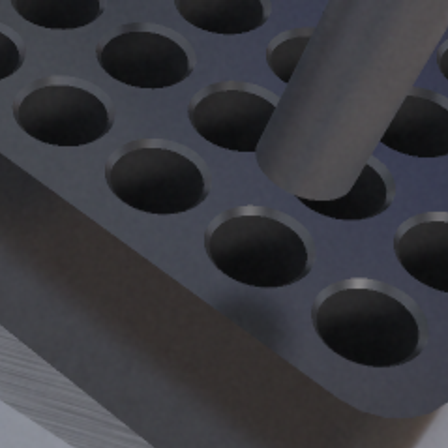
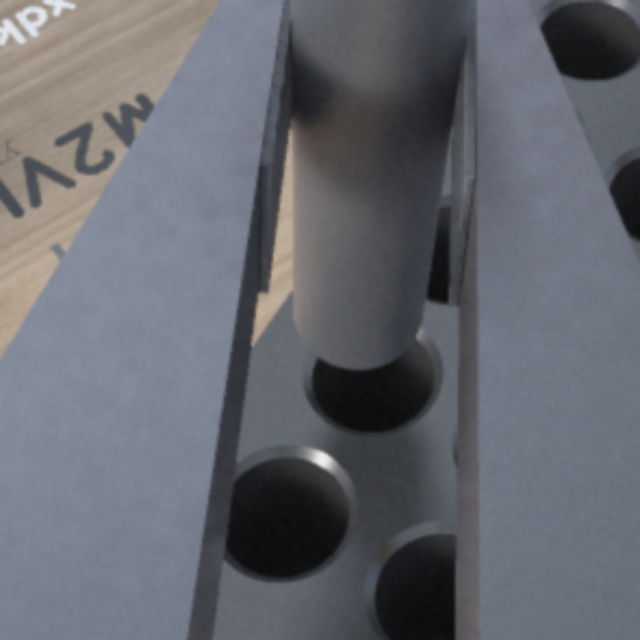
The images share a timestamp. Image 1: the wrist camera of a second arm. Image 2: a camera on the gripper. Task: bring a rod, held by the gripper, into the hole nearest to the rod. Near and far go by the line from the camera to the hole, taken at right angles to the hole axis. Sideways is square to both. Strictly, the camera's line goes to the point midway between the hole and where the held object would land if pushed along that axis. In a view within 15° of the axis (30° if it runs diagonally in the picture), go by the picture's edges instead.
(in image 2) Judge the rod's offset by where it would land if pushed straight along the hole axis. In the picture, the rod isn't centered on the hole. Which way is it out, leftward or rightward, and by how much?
Leftward, 1.1 mm
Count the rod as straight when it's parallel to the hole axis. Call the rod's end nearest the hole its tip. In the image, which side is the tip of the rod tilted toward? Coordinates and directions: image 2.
Left
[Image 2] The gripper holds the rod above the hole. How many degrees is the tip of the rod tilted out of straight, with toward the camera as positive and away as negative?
-8°
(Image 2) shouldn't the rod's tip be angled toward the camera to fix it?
yes
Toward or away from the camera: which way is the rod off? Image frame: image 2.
Toward the camera
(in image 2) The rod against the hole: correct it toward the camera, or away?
away
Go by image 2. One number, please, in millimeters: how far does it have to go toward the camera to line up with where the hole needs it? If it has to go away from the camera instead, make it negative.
-1.9 mm
